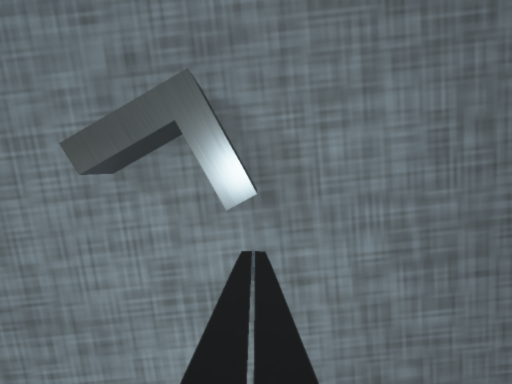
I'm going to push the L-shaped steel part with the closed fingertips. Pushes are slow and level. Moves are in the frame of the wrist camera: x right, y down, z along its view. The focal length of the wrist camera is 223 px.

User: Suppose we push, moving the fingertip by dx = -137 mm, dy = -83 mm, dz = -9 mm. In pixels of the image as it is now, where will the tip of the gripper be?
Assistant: (53, 138)

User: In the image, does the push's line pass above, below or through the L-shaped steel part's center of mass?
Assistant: Below it

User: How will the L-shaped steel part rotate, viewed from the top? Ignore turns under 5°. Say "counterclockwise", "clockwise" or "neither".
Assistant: clockwise

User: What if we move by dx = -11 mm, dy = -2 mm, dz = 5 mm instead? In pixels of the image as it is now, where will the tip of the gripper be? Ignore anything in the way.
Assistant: (239, 251)
